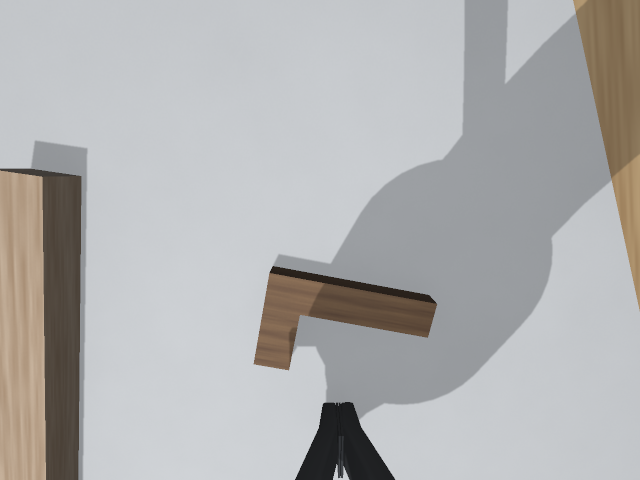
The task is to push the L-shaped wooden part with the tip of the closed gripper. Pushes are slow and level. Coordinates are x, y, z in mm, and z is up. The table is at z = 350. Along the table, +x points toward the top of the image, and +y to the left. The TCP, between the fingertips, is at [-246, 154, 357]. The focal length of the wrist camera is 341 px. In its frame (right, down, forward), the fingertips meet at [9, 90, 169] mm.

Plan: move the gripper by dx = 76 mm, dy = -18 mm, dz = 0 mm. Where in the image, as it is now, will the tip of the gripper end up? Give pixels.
[378, 274]

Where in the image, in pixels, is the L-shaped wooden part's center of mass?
[329, 310]

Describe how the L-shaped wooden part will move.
It slides, and turns counterclockwise by about 40° (seen from above).
